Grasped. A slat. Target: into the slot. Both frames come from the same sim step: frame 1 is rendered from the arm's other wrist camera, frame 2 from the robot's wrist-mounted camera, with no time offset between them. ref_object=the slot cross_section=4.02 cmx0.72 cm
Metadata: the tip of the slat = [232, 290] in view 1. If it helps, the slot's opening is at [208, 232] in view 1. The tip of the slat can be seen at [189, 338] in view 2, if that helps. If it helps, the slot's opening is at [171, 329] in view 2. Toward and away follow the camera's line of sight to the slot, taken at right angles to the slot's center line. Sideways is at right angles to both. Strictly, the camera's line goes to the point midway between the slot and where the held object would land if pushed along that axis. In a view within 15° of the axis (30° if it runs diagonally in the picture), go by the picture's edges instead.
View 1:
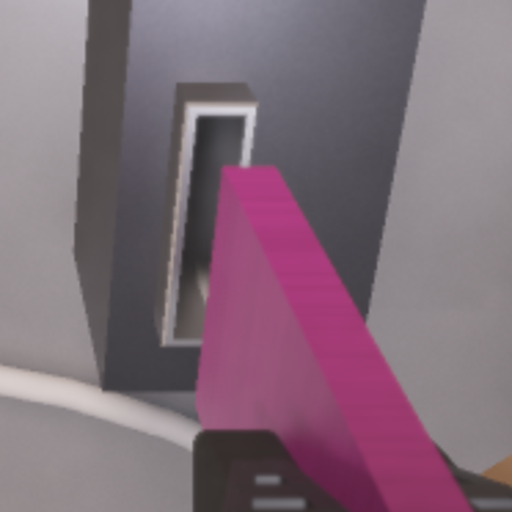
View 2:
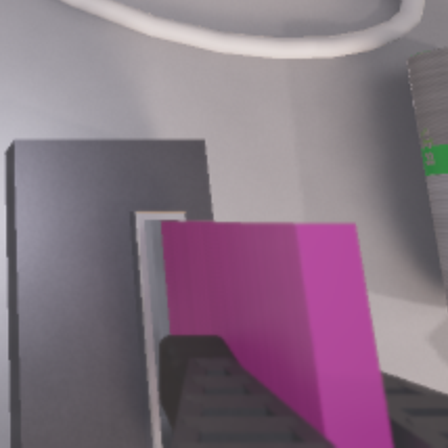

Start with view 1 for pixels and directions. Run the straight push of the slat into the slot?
Yes. It's lined up and straight, so push it straight in.
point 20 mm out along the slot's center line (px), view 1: [249, 330]
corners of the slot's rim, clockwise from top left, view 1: [196, 114], [247, 114], [219, 339], [172, 339]
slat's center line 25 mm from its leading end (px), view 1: [296, 442]
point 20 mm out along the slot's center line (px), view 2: [202, 345]
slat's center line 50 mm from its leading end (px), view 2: [311, 402]
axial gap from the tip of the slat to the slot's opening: 12.5 mm
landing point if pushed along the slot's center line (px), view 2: [171, 329]
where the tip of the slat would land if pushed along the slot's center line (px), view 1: [208, 232]

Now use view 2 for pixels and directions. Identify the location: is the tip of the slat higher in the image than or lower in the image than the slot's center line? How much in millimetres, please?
0.0 mm
